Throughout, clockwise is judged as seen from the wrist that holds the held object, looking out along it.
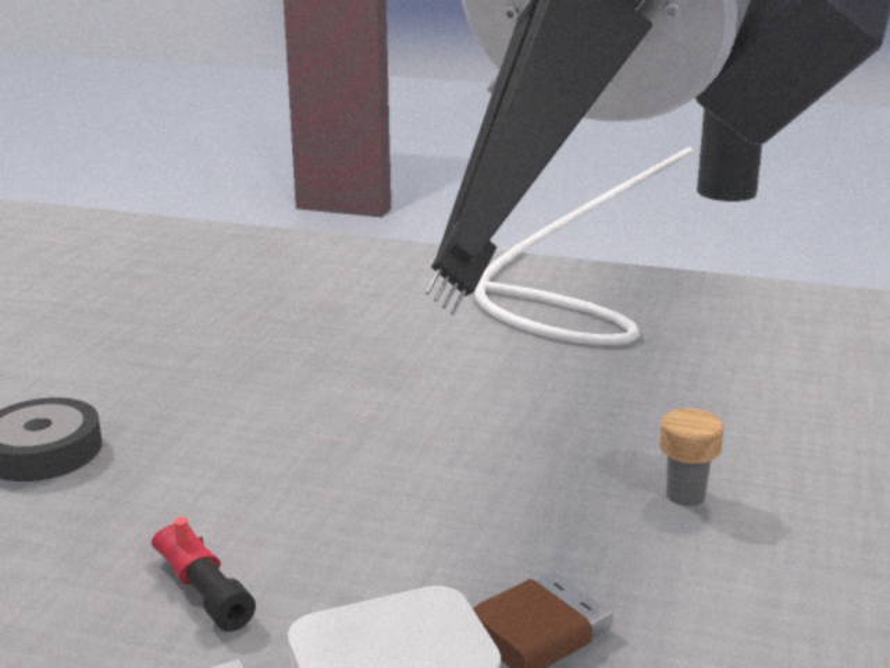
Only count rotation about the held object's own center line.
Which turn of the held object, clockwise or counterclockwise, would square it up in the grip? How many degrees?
Clockwise, 8 deg

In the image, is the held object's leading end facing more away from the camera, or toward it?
Toward

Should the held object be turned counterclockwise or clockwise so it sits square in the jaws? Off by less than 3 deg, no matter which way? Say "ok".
Clockwise
